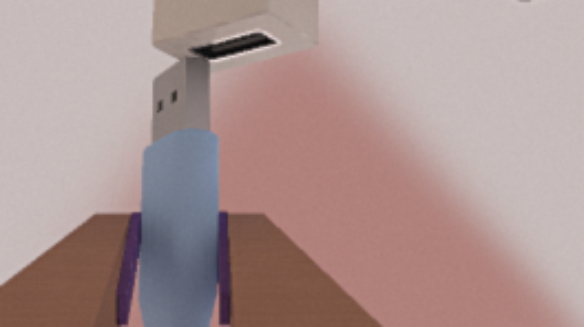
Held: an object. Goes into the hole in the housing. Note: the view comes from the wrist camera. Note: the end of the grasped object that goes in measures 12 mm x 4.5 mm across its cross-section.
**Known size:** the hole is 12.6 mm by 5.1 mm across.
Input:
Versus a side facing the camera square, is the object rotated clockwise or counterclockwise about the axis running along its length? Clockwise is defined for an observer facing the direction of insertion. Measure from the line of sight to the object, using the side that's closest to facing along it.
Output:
clockwise
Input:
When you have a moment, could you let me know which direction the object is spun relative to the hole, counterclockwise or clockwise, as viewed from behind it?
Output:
Counterclockwise
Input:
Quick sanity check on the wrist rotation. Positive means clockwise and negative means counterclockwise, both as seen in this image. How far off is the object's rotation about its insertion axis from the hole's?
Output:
-25°
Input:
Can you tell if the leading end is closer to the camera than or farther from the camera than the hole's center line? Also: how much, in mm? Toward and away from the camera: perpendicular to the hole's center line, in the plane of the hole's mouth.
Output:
farther, 9.2 mm
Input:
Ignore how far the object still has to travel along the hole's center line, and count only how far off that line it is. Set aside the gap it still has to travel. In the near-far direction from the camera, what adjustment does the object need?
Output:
Move it nearer the camera.
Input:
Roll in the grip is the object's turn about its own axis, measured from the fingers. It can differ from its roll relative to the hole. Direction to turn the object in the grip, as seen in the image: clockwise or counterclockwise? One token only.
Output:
counterclockwise
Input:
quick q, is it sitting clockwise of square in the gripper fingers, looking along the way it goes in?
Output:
yes
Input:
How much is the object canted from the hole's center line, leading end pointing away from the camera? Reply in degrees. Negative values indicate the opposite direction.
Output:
-2
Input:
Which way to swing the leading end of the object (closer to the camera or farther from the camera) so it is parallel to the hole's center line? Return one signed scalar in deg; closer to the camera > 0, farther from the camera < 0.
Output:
-2
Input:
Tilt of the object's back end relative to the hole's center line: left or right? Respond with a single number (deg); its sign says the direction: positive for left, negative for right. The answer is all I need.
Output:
-2
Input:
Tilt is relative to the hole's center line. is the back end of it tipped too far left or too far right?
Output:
right
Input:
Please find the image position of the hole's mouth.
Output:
(234, 46)
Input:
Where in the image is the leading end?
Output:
(181, 69)
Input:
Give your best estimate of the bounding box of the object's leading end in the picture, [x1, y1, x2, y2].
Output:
[152, 54, 211, 82]
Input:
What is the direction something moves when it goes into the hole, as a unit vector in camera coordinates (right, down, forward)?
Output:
[0.03, -0.93, 0.38]
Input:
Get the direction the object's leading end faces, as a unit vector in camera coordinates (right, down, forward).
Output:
[0.00, -0.94, 0.34]
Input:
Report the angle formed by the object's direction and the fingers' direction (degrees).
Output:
55°
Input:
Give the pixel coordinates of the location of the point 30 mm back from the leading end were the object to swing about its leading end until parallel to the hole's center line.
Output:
(171, 258)
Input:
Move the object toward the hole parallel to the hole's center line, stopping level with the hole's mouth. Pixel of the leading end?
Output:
(181, 67)
